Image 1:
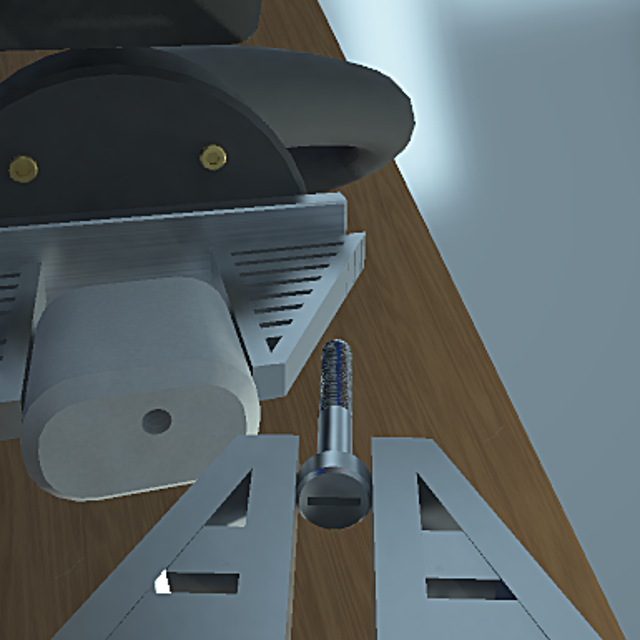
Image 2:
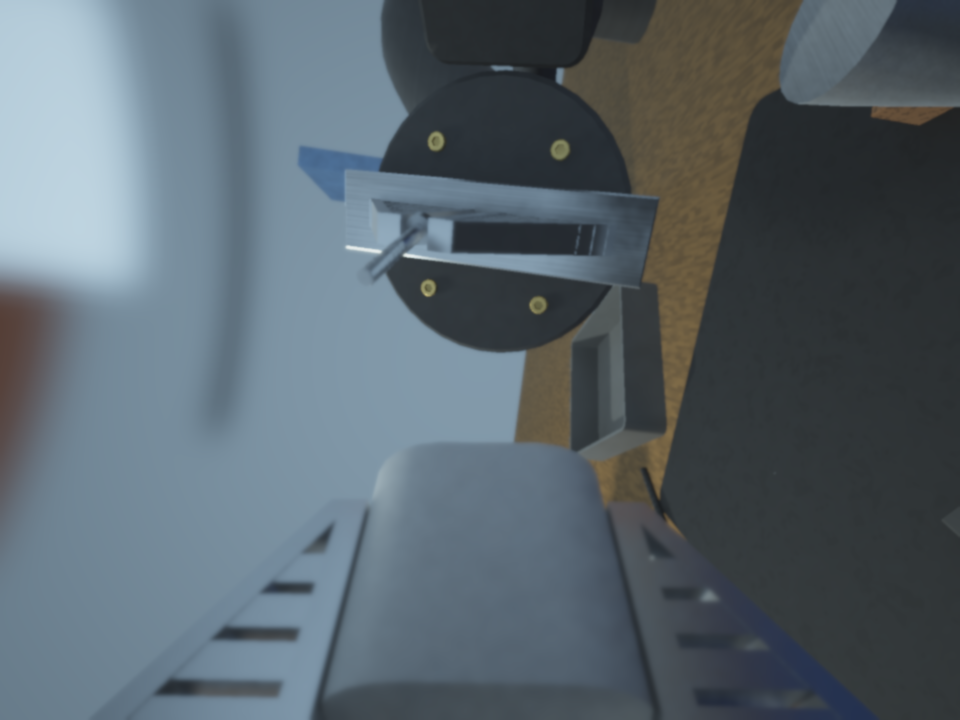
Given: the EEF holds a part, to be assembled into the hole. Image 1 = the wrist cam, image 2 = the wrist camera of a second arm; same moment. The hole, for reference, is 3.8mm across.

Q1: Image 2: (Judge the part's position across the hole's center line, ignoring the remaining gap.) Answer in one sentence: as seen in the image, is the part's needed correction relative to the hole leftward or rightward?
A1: Its needed correction is rightward.

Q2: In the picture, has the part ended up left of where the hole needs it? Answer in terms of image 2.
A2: Yes

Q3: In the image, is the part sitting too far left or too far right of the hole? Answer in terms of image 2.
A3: Left

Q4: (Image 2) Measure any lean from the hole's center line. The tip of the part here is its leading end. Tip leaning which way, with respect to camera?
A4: Away from the camera.

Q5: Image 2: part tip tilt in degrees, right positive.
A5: -16.6

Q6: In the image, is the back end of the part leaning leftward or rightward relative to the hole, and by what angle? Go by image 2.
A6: Rightward, 16.6°

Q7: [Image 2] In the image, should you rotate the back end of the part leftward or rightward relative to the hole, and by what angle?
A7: Leftward, 16.6°

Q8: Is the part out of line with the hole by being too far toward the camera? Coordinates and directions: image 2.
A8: Yes

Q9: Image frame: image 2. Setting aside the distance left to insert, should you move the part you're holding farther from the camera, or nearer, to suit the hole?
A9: Farther
